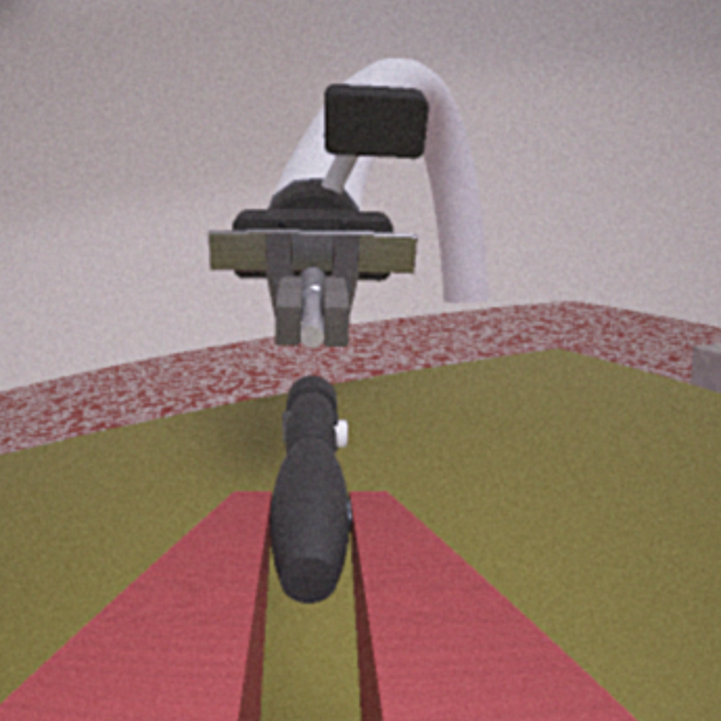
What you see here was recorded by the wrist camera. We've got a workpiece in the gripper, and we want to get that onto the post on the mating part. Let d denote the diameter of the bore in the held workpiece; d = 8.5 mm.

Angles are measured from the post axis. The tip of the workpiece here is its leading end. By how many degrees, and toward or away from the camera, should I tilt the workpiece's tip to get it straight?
2 degrees, toward the camera.
